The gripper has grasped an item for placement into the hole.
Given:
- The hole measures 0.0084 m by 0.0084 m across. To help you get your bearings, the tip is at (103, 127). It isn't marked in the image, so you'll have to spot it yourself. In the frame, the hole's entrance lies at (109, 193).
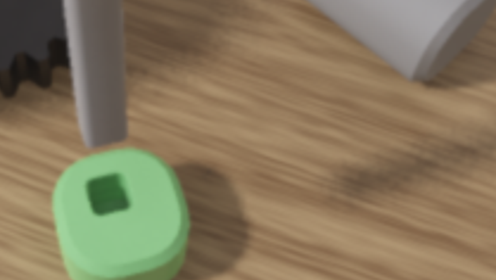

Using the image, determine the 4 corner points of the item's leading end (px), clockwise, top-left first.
(76, 114), (119, 105), (130, 140), (86, 150)
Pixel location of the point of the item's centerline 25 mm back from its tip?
(94, 28)
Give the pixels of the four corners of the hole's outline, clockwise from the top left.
(83, 179), (124, 170), (135, 207), (93, 217)
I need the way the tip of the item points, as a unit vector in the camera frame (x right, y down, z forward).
[-0.02, 0.60, 0.80]
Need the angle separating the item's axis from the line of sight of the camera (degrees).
35°
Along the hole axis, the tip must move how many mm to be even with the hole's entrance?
32 mm
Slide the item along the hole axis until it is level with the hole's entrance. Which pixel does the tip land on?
(107, 208)
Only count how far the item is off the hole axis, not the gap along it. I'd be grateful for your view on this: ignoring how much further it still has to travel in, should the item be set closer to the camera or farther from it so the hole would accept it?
farther
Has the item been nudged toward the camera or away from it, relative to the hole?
Toward it
